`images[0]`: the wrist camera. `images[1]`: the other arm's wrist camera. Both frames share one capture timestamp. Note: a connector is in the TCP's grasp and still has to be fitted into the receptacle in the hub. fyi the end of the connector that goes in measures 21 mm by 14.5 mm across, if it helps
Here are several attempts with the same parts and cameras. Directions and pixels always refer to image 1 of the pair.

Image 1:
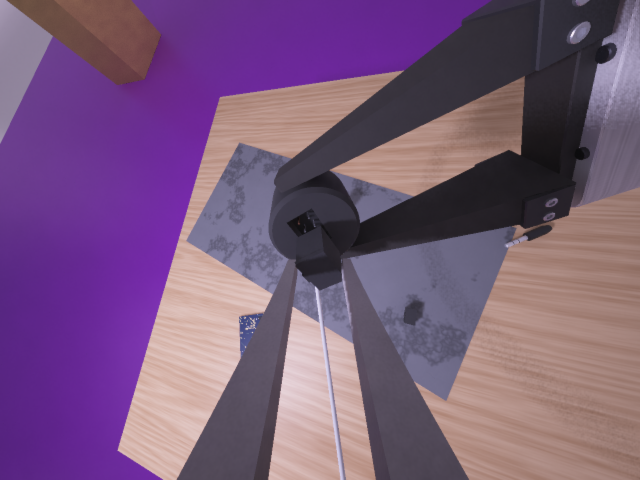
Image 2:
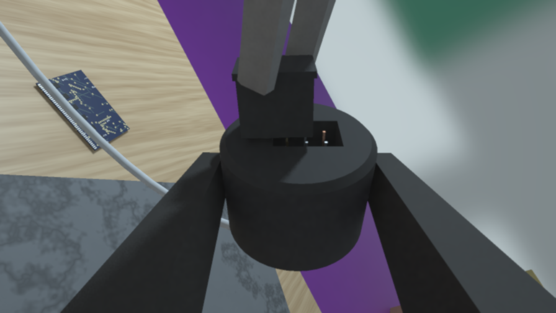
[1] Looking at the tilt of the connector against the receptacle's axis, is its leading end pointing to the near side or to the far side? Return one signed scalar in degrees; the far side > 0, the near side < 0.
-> -3
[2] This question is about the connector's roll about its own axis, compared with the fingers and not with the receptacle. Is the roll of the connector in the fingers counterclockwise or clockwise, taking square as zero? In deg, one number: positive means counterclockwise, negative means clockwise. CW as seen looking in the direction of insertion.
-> 30
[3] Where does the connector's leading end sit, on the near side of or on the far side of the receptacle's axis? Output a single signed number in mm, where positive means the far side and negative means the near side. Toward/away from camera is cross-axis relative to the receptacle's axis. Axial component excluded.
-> 9
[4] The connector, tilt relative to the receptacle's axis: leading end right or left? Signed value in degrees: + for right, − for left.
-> 3
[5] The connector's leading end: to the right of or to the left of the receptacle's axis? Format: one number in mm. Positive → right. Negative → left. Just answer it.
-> 3
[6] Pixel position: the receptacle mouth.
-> (310, 230)
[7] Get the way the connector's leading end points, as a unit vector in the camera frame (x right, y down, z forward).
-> [-0.07, -0.64, 0.77]

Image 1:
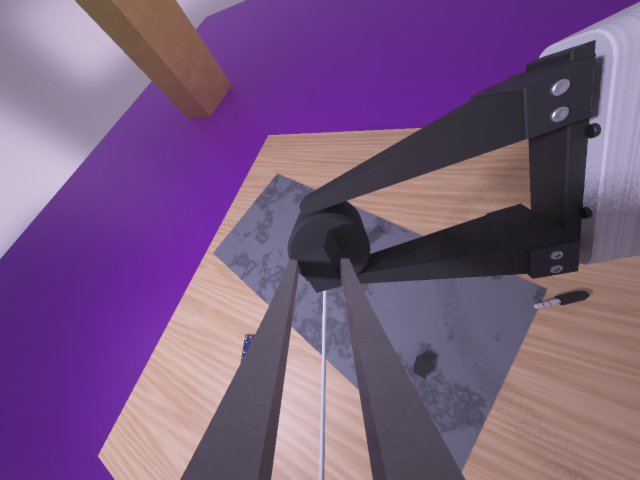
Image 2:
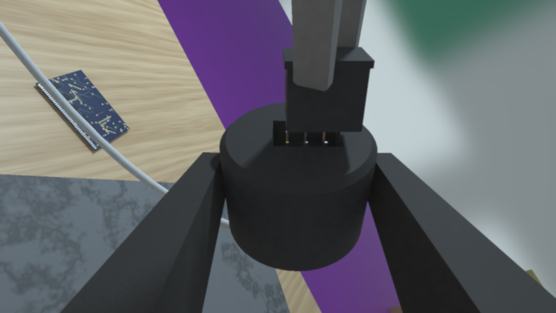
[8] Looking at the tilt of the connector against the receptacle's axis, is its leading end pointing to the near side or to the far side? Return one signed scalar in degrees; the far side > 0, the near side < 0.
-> -3
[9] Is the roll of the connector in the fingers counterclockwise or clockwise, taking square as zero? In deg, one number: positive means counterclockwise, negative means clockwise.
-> 27
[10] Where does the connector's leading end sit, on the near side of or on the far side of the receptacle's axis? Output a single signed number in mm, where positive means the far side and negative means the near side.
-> -5
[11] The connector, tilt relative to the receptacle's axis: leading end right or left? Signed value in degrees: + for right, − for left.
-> 6
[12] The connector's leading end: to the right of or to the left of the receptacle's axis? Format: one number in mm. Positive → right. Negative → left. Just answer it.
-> 1
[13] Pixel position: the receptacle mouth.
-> (323, 251)
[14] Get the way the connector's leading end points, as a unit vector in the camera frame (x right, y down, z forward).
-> [0.14, -0.49, 0.86]

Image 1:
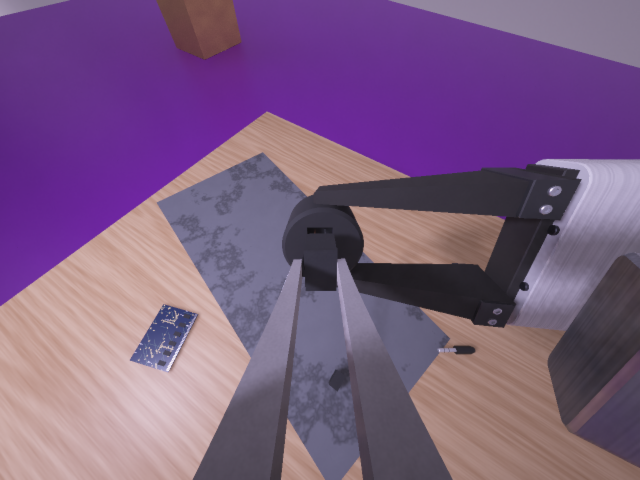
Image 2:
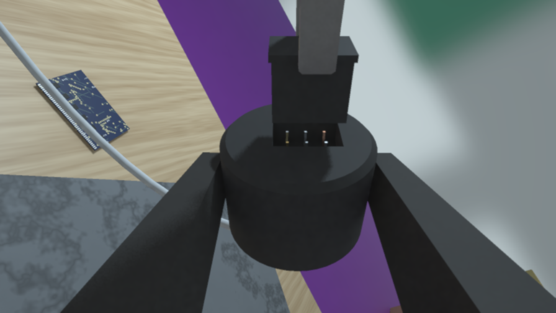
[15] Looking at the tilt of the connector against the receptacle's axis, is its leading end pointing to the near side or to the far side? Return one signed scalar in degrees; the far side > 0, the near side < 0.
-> 0
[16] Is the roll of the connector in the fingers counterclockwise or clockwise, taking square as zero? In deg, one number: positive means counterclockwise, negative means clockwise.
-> 0
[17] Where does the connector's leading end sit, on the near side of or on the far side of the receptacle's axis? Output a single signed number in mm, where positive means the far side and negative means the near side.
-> 0
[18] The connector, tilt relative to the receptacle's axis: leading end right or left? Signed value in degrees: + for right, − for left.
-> 0
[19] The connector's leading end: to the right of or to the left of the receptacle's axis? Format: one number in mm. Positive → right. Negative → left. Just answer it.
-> 0
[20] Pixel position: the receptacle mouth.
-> (320, 244)
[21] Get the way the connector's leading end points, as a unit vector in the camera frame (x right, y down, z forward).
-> [-0.01, -0.43, 0.90]

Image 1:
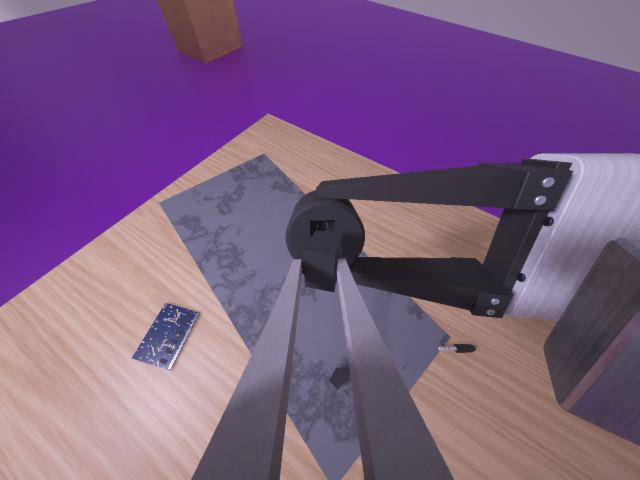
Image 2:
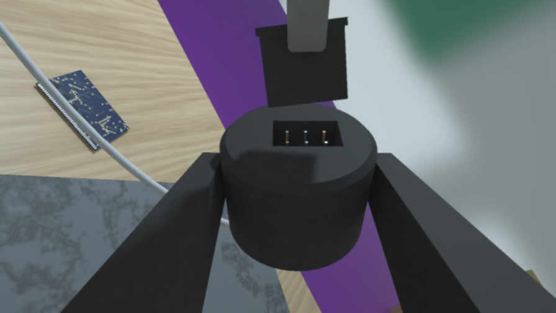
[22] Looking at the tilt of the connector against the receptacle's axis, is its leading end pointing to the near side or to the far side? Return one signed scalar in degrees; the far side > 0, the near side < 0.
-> -6
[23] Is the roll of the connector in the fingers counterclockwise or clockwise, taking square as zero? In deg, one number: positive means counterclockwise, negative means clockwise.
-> 1
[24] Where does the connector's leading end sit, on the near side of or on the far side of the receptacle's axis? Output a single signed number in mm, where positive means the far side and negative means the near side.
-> 1
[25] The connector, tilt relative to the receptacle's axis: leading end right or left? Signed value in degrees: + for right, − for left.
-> 17
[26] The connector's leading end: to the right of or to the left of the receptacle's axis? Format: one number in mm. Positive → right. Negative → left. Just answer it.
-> 3
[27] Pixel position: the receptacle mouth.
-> (322, 237)
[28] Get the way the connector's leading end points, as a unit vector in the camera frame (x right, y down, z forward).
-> [0.28, -0.51, 0.81]

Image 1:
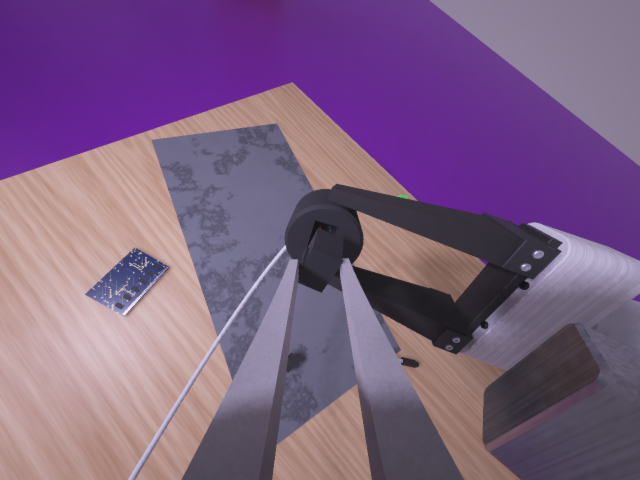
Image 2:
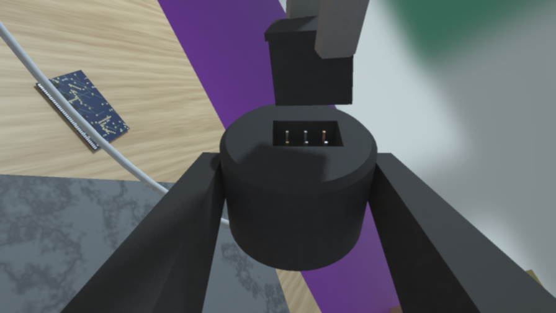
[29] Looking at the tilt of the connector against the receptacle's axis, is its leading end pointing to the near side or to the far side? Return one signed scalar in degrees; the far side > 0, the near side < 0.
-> -5
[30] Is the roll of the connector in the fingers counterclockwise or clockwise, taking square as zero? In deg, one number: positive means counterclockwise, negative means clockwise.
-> -25
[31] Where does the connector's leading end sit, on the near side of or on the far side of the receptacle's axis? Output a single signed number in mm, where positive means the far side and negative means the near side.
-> -2
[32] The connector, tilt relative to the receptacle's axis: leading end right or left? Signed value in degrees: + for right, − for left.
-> 5
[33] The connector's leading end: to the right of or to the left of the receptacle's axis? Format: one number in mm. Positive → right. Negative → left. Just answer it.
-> 0
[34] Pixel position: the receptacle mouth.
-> (322, 239)
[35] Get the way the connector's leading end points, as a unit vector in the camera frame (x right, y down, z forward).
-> [0.13, -0.54, 0.83]

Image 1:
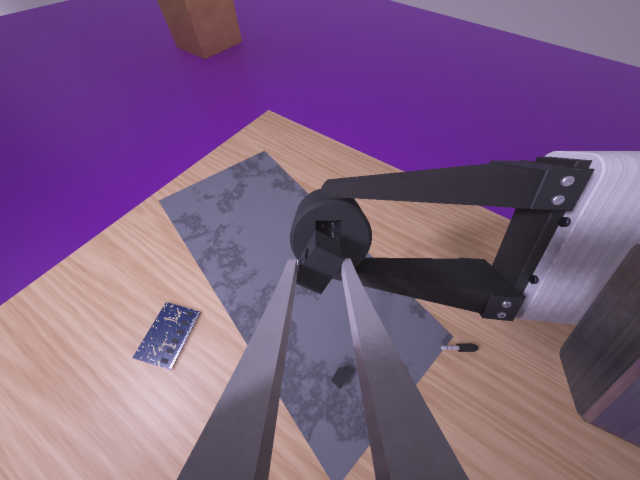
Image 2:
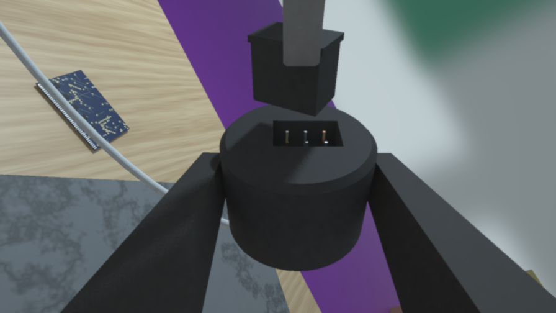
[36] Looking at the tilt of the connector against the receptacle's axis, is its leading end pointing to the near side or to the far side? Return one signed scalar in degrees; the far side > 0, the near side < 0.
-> 0
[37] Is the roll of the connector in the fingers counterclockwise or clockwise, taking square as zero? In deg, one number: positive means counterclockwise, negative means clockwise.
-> -29
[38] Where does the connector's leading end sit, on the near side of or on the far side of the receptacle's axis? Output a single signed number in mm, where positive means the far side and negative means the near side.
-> 4
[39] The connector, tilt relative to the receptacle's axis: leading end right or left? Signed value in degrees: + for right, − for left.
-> 0
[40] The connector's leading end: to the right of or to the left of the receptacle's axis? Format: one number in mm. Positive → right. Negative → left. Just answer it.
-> -6
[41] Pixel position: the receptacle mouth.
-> (328, 237)
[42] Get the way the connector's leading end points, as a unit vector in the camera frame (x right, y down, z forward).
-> [-0.01, -0.43, 0.90]
